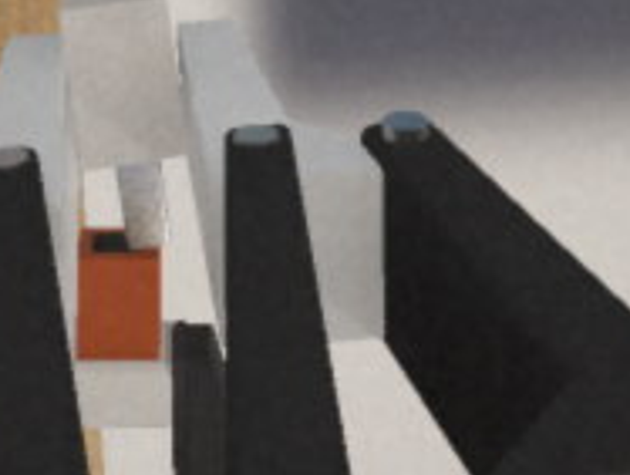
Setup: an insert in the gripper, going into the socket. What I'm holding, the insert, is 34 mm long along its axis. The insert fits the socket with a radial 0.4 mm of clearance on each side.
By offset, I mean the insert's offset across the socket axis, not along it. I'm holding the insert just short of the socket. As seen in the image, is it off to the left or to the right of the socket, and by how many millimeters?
To the right, 4.3 mm
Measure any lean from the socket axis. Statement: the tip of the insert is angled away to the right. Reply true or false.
true
